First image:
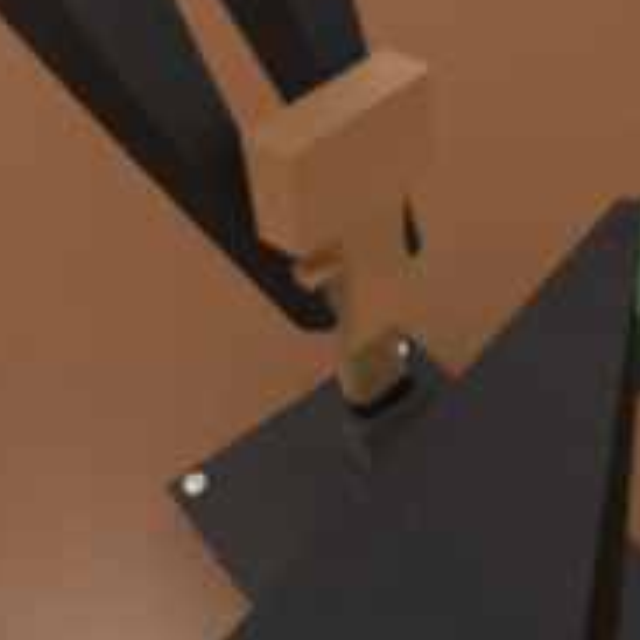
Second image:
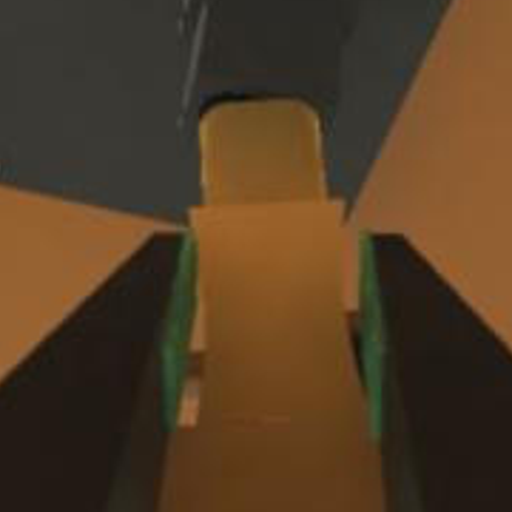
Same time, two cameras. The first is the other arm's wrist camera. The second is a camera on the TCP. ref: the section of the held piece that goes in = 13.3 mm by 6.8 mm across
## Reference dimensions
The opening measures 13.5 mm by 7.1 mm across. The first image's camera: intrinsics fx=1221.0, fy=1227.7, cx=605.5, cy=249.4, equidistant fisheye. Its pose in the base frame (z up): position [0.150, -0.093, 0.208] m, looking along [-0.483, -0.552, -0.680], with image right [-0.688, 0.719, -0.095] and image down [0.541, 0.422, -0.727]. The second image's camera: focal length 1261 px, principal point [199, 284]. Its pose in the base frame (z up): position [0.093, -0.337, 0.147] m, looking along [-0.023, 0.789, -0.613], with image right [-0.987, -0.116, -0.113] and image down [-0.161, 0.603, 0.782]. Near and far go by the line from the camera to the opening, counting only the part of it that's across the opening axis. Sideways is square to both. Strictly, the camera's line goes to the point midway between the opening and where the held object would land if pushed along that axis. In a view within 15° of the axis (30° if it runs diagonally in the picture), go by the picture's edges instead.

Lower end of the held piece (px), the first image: [373, 381]
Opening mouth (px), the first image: [382, 394]
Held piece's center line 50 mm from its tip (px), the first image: [344, 155]
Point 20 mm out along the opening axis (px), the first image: [357, 320]
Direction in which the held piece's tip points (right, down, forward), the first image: [-0.03, 0.79, 0.62]
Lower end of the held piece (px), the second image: [258, 120]
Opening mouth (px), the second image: [256, 121]
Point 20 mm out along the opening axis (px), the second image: [240, 253]
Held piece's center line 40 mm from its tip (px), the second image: [281, 431]
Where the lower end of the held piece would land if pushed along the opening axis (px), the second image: [260, 108]
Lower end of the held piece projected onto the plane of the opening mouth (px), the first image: [376, 388]

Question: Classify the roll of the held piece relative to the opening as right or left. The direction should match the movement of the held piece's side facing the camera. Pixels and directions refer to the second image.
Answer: Left

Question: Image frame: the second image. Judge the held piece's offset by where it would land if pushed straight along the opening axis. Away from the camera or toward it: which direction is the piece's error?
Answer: Toward the camera.

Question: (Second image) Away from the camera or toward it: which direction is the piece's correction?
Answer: Away from the camera.

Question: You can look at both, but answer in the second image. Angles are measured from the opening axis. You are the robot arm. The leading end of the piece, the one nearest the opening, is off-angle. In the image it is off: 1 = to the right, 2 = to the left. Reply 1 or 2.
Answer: 2

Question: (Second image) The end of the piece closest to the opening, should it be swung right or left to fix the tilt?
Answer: It should be swung right.

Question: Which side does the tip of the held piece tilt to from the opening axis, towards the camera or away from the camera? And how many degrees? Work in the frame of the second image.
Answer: Towards, 2.2°
